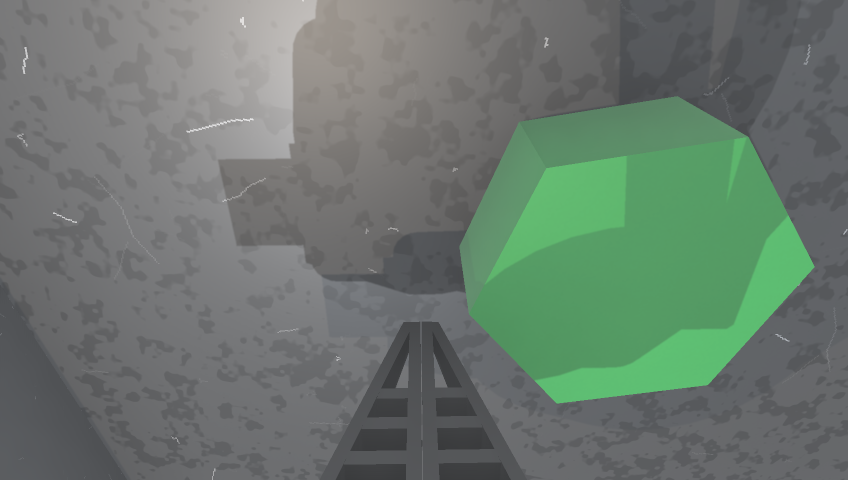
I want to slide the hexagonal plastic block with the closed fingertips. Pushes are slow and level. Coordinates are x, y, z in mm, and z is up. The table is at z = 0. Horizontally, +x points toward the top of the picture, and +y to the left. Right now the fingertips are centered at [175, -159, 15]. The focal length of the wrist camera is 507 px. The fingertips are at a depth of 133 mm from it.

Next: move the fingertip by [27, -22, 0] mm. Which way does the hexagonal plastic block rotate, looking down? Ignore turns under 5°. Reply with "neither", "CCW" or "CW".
CW

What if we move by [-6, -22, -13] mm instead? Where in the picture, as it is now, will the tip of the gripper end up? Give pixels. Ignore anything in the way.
[497, 317]

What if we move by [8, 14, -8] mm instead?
[367, 288]

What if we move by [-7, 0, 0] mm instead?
[421, 350]
